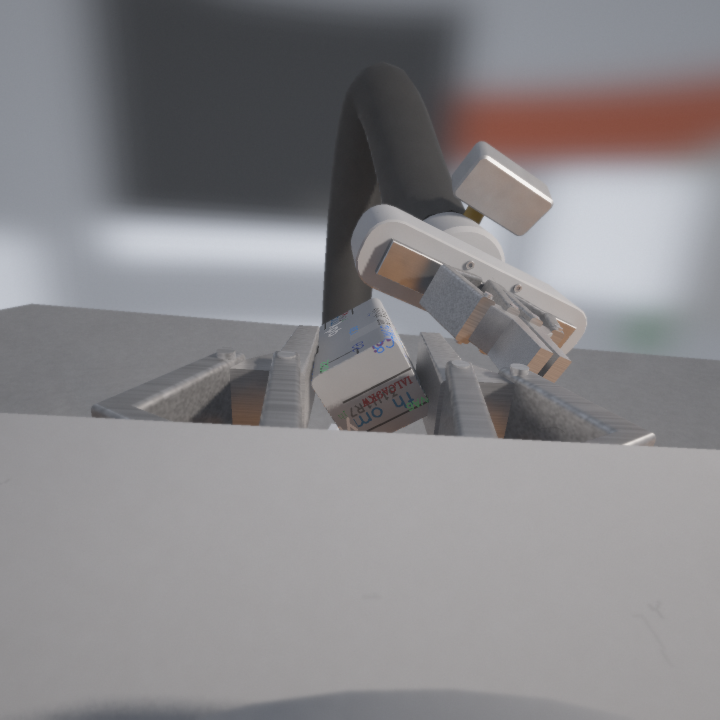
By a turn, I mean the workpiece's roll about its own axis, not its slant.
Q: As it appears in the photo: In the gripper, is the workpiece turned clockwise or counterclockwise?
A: Counterclockwise
